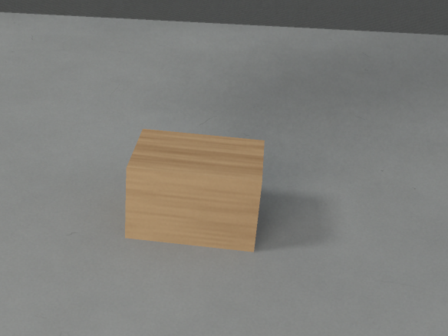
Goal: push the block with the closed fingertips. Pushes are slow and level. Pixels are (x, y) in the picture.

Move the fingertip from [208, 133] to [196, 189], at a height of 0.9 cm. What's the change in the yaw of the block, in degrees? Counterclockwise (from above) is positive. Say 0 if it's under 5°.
0
